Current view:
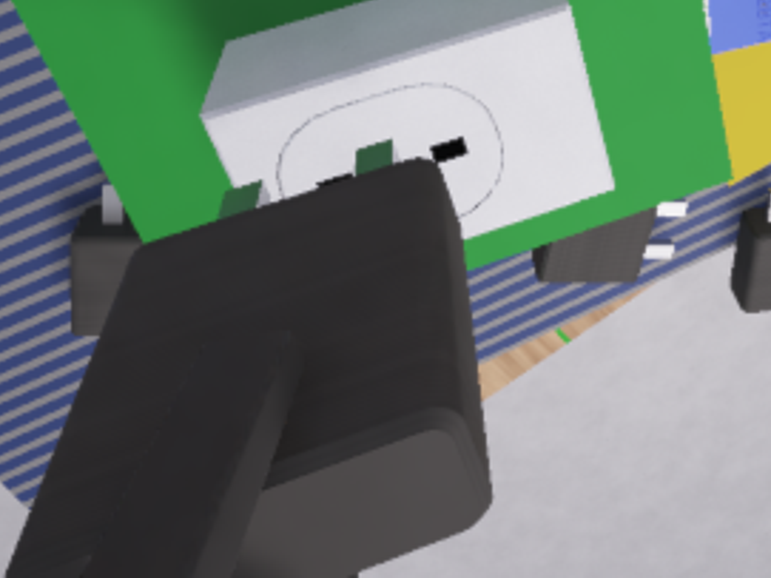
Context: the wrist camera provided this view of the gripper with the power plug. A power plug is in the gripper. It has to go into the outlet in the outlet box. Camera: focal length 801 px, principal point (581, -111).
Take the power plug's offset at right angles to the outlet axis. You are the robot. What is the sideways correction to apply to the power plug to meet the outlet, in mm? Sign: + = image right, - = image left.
+14.0 mm
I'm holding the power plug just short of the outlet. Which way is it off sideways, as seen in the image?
Left.
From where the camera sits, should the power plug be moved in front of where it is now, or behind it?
behind
